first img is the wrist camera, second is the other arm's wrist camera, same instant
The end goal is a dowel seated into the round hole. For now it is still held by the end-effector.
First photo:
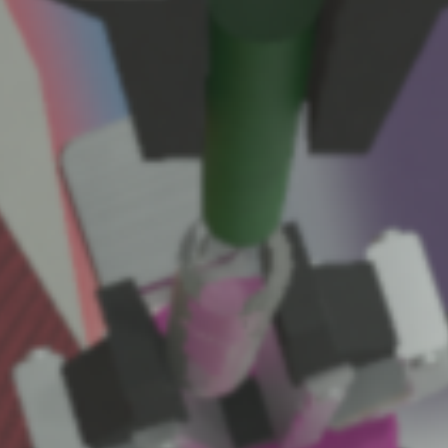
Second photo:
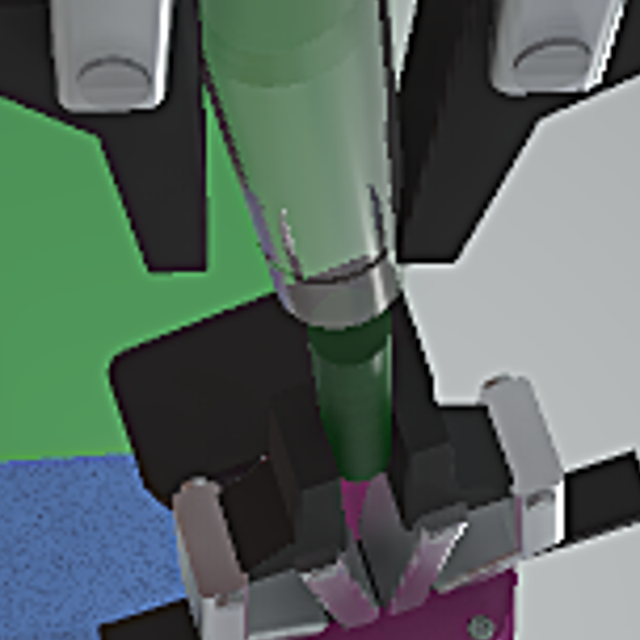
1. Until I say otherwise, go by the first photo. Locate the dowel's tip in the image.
[241, 208]

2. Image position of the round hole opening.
[234, 260]

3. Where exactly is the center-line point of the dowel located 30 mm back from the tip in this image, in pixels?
[257, 54]

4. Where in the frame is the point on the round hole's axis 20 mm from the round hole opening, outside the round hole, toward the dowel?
[255, 191]

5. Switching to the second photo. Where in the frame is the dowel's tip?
[349, 327]

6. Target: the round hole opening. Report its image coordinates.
[339, 262]

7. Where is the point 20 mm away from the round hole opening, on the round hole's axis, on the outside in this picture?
[356, 341]

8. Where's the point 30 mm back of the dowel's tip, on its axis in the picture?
[356, 428]

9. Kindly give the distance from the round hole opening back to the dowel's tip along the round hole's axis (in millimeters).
12 mm

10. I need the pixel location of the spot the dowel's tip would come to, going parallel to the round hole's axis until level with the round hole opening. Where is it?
[338, 276]

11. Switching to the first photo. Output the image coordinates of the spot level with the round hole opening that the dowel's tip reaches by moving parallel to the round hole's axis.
[229, 249]

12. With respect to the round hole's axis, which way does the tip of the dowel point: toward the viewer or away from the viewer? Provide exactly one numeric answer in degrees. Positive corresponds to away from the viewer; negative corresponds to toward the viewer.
0

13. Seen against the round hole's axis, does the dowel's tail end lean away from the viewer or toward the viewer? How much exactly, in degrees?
0°

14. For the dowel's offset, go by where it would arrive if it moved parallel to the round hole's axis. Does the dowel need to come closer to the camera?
Yes.

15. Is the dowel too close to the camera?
No.

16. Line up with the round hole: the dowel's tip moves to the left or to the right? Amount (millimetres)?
right, 1 mm

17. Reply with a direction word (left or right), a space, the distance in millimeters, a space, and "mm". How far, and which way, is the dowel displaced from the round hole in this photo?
left 1 mm

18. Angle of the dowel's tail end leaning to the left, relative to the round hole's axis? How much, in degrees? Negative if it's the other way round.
4

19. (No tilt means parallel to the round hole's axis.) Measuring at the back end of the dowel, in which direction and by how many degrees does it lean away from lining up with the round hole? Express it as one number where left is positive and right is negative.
+4°

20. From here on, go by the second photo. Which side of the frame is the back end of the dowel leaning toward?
Left

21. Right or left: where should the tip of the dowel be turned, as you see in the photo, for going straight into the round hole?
left
